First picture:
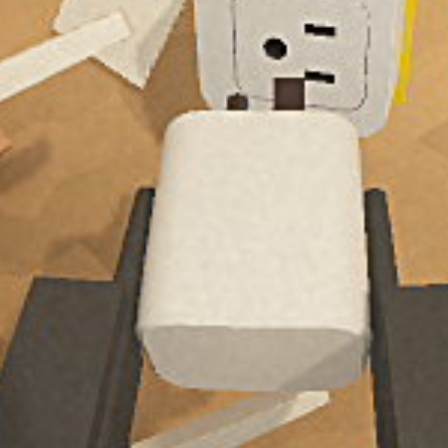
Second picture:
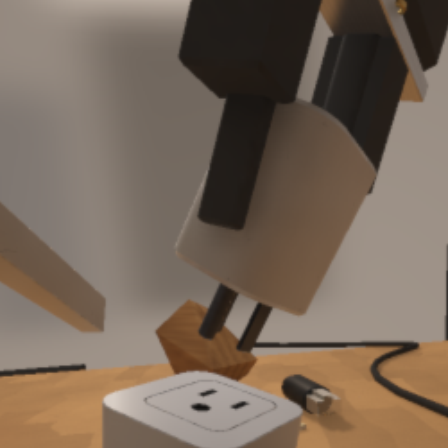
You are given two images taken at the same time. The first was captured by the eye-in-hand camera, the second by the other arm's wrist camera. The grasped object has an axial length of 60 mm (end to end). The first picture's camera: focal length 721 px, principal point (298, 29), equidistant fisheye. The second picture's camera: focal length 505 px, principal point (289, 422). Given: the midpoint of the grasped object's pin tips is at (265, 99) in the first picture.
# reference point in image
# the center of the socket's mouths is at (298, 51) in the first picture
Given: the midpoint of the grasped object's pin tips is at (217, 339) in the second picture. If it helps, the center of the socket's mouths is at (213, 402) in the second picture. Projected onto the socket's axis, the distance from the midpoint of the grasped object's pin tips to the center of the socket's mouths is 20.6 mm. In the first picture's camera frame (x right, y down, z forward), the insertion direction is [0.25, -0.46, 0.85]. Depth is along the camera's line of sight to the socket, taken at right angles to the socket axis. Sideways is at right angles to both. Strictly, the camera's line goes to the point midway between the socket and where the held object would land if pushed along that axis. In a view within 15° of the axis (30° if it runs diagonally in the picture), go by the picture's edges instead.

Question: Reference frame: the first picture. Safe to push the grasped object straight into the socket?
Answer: No. Tilt the grasped object's rear end 18 degrees left and 6 degrees towards the camera, pivoting on its tip. Move the grasped object 1.7 mm right and 1.5 mm towards the camera. Then slide it straight in.
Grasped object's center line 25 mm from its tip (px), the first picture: (261, 193)
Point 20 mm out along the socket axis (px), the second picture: (219, 339)
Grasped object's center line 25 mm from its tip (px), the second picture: (255, 258)
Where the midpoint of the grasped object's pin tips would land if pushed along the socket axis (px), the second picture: (210, 405)
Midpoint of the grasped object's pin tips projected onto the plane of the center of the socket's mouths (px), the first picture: (290, 53)
